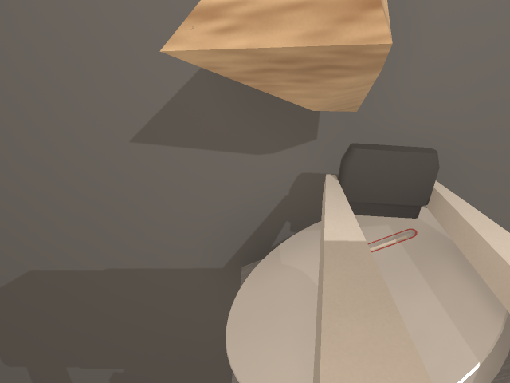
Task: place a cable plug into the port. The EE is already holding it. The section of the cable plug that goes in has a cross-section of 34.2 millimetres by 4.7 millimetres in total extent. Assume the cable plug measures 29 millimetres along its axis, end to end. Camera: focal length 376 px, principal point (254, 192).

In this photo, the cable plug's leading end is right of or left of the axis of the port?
Right
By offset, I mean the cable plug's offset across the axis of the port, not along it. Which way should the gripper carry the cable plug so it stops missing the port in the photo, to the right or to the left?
It should carry it to the left.
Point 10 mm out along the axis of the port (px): (368, 228)
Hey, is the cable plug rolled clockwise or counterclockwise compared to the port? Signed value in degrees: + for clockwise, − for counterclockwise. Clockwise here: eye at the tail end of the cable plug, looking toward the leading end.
-1
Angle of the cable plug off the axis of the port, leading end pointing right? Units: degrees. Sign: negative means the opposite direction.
-29
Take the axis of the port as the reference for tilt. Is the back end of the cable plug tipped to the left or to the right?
right
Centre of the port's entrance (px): (375, 245)
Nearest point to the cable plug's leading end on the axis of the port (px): (364, 219)
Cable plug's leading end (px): (377, 213)
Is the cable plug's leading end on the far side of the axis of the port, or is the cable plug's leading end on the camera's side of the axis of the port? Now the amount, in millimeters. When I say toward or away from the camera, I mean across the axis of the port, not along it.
Far side, 0.7 mm
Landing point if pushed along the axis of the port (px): (387, 240)
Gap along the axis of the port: 14.7 mm
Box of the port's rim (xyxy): [337, 228, 416, 262]
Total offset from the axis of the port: 5.7 mm
